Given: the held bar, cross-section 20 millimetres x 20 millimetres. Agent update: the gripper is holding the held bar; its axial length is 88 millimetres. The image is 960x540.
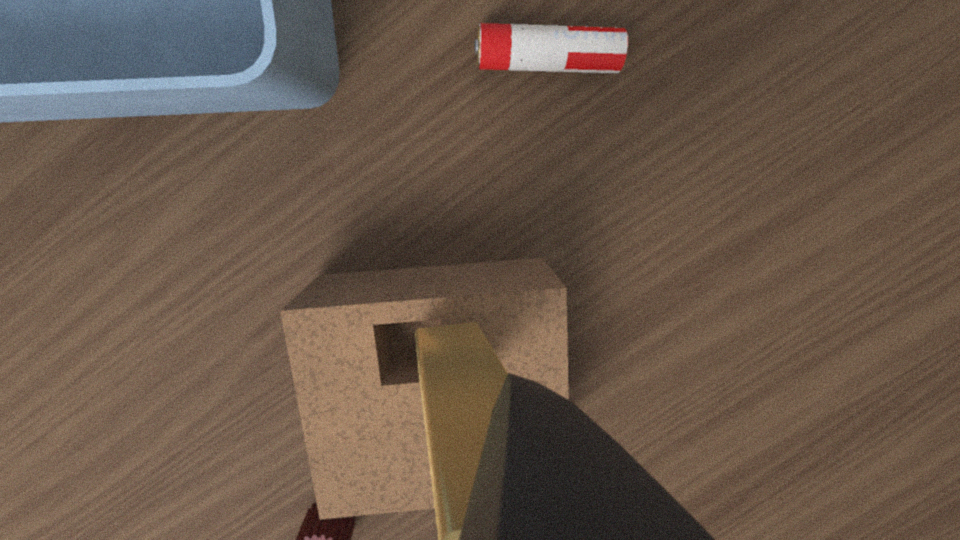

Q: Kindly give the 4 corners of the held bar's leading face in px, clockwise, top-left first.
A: [414, 328], [478, 321], [482, 381], [420, 389]

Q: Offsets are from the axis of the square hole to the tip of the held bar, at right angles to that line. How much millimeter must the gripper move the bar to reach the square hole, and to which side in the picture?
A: 12.3 mm to the left

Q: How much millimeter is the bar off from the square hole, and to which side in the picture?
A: 12.3 mm to the right

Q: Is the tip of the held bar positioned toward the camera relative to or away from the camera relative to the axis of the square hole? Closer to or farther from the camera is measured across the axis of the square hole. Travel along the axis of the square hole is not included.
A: Toward

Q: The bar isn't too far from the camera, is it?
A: No, it isn't.

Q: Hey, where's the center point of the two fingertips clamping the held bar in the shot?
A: [480, 472]

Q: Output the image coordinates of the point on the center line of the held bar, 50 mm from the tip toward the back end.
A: [475, 437]

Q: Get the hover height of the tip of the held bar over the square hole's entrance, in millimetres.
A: 3.5 mm

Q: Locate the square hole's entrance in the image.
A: [410, 353]

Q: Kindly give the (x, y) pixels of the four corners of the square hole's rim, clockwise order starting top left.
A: [372, 324], [440, 319], [446, 380], [381, 385]

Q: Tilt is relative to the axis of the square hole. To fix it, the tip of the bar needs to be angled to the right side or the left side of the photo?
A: It needs to be angled to the right side.

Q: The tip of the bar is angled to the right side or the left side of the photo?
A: It is angled to the left side.

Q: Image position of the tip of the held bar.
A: [449, 355]

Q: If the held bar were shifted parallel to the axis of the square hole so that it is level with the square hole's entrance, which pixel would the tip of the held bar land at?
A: [449, 350]

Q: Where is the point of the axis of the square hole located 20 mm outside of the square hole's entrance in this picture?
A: [403, 383]

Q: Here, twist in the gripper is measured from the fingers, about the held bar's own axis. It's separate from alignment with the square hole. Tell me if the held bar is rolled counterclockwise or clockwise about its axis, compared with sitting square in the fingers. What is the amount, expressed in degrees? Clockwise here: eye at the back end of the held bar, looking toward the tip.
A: Counterclockwise, 22.0 degrees

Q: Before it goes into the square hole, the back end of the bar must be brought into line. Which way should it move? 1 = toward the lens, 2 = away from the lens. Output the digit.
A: 2

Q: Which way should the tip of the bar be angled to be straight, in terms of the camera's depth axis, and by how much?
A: Toward the camera, 6.2°

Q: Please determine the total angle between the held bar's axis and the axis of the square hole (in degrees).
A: 8.9 degrees
